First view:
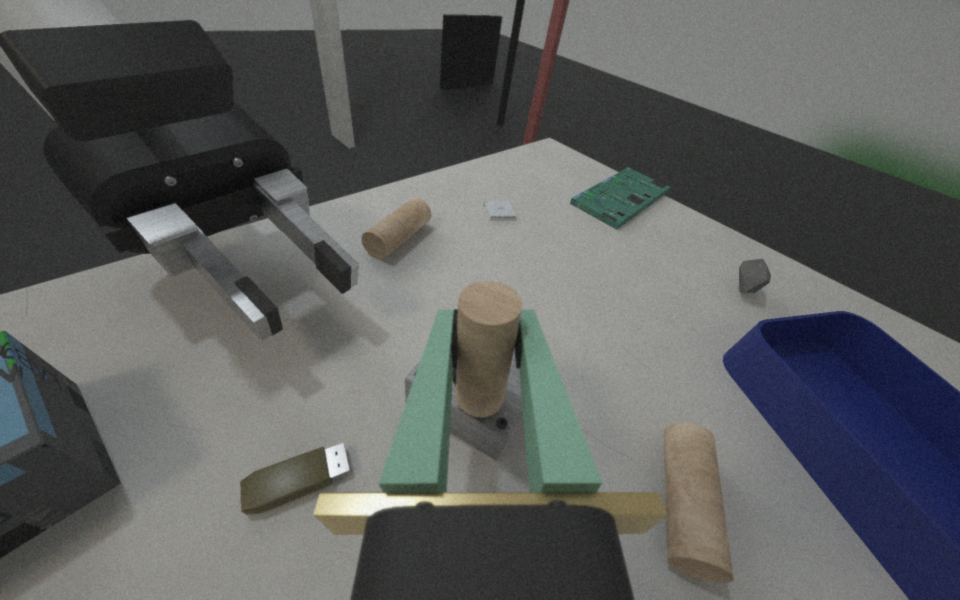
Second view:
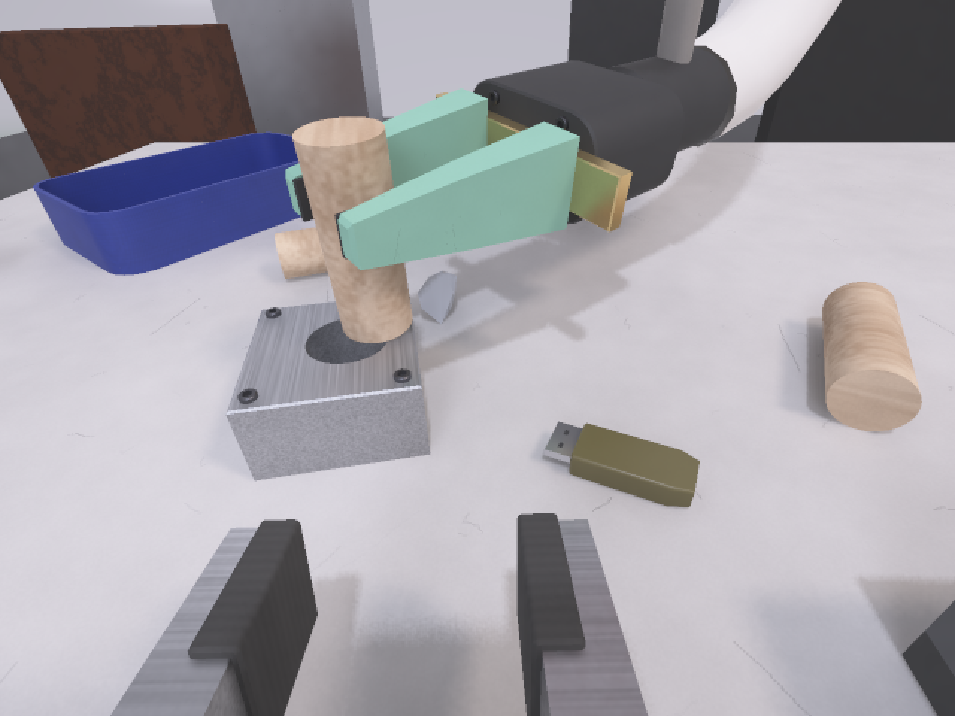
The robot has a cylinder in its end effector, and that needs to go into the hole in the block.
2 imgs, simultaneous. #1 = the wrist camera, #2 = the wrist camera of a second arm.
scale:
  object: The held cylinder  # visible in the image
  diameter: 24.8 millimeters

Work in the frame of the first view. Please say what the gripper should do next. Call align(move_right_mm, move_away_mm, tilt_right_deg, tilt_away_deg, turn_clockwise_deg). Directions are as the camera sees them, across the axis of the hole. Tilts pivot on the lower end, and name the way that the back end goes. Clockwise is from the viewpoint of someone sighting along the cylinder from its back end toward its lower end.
align(-3.7, 12.1, 5, -2, 0)

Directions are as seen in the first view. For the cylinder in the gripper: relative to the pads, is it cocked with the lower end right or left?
left
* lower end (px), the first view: [480, 394]
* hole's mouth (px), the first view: [478, 375]
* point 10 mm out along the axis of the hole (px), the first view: [480, 364]
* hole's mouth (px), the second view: [347, 339]
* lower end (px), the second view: [377, 320]
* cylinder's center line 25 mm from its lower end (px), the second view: [365, 259]
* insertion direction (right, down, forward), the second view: [0.03, 0.81, 0.58]
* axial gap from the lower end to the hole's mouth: 1.7 mm
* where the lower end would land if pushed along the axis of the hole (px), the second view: [378, 325]
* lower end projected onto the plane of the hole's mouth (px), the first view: [479, 396]

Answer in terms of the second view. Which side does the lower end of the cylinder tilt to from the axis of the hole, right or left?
right
